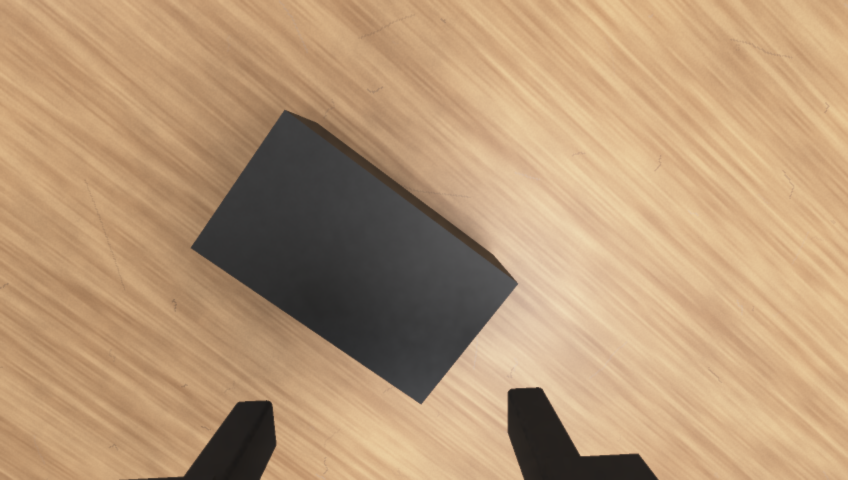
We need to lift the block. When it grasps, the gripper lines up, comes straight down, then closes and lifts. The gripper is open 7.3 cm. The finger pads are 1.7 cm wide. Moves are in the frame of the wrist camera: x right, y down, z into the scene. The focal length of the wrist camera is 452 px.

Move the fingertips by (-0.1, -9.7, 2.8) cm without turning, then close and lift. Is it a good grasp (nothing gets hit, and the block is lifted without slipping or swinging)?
No.

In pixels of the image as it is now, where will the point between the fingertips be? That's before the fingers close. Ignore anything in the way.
(394, 130)

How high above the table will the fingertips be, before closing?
1.8 cm

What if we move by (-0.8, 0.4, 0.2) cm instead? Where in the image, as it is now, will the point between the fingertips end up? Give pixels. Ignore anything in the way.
(365, 427)

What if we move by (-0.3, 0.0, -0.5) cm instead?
(380, 424)

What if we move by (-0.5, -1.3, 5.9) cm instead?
(389, 336)

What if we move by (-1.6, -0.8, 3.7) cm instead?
(357, 360)

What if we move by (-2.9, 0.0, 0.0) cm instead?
(301, 416)

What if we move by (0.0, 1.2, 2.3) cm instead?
(396, 423)
